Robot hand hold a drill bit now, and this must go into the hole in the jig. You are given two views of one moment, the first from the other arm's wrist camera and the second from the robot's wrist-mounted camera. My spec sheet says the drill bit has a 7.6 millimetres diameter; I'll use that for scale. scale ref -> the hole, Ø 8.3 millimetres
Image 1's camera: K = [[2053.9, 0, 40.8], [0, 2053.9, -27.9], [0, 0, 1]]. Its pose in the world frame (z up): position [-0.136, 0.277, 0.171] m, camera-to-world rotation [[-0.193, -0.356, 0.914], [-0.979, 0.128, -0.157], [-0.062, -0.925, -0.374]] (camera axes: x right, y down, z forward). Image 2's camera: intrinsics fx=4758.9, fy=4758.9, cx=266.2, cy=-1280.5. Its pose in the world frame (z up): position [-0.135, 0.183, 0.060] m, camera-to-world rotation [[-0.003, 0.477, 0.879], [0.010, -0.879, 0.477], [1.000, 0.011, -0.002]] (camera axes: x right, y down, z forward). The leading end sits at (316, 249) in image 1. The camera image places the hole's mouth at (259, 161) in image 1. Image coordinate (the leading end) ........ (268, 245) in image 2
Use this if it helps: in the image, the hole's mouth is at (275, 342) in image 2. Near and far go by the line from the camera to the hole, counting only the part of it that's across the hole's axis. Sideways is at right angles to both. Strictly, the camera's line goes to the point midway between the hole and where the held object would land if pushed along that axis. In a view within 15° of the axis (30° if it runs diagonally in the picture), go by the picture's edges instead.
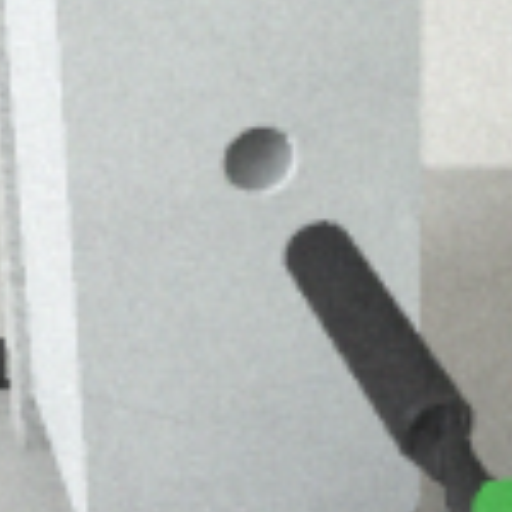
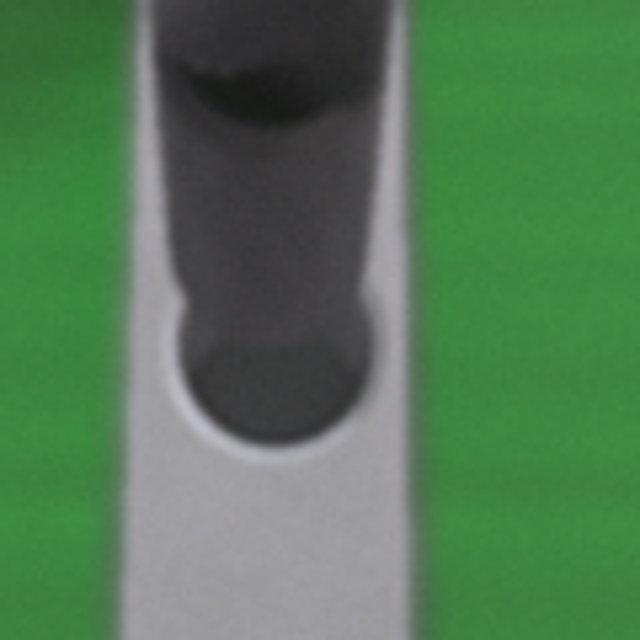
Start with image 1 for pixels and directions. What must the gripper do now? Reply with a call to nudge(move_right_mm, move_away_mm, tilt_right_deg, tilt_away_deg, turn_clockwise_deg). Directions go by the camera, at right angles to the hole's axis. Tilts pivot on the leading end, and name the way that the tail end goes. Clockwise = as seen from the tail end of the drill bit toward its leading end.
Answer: nudge(0.1, -0.3, 0, 0, 0)
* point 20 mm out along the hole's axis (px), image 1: (314, 244)
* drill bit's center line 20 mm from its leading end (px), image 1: (381, 348)
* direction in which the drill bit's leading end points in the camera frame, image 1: [-0.20, -0.36, 0.91]
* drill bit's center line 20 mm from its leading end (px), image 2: (269, 131)
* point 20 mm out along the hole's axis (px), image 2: (277, 247)
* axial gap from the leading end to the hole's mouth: 20.5 mm
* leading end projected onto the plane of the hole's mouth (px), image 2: (267, 343)
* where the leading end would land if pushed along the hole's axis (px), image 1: (260, 164)
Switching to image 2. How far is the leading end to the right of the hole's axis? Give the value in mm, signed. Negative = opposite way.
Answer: -0.3
